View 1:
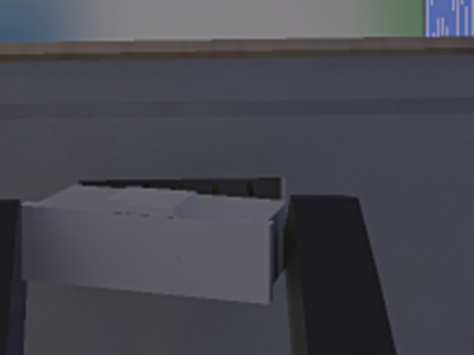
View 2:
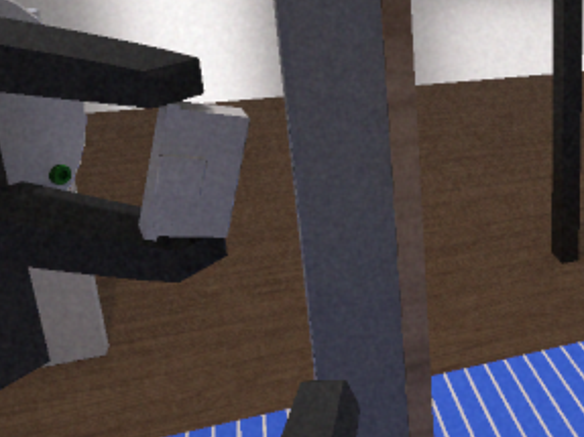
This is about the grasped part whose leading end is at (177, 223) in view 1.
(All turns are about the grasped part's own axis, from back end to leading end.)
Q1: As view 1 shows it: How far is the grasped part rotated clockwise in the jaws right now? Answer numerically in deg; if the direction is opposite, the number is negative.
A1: 2
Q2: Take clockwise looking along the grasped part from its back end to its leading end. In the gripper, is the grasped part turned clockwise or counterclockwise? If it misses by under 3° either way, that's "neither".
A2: neither
